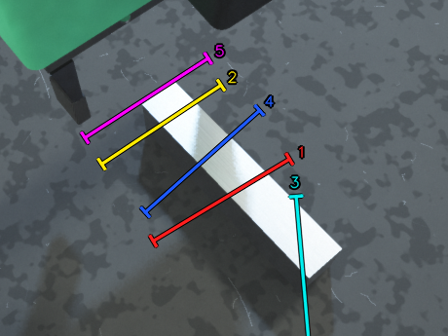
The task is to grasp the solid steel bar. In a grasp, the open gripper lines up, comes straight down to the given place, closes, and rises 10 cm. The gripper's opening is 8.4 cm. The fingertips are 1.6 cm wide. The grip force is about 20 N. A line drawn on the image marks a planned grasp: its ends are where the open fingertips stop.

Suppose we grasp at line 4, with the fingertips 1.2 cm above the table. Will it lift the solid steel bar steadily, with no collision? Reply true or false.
true
